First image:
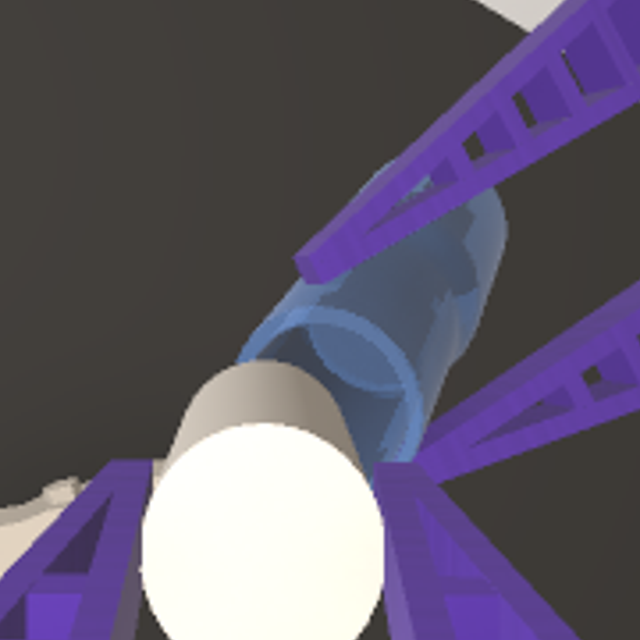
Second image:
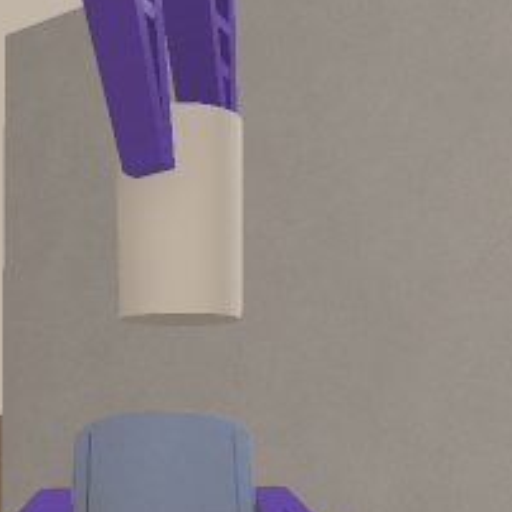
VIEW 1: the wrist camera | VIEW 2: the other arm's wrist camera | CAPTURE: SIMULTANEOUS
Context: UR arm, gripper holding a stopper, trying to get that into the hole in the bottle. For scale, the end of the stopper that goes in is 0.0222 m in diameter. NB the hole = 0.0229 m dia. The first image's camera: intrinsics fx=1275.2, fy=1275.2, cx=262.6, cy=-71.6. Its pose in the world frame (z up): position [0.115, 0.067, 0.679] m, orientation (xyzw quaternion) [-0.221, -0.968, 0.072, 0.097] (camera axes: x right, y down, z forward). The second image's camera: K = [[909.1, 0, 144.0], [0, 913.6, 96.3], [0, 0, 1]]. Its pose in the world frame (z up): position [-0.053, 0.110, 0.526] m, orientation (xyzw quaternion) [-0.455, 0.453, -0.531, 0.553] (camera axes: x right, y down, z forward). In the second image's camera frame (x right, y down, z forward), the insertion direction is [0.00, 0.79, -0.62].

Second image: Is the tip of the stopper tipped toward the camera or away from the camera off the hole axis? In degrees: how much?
Away, 18 degrees
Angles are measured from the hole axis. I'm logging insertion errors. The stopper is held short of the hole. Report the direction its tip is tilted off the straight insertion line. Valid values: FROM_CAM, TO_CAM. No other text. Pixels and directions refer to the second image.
FROM_CAM
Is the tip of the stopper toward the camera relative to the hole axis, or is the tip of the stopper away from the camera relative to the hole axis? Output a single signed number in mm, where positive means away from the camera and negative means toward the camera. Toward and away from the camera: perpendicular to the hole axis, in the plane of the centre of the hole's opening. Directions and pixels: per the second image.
1
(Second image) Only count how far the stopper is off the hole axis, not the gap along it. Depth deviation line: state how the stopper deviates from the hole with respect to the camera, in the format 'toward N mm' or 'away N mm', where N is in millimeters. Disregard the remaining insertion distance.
away 1 mm
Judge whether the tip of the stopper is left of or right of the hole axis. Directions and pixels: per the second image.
Right
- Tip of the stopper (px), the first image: (263,448)
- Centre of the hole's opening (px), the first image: (324,405)
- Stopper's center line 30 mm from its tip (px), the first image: (263,533)
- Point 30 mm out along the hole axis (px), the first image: (264,508)
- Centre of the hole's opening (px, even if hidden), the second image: (161,438)
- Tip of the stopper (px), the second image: (180,319)
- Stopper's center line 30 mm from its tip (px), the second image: (178,150)
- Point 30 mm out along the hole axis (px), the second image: (158,265)
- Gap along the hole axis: 20 mm
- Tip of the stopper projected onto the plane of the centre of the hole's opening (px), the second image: (184,441)
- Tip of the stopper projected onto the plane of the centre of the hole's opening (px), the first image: (304,385)
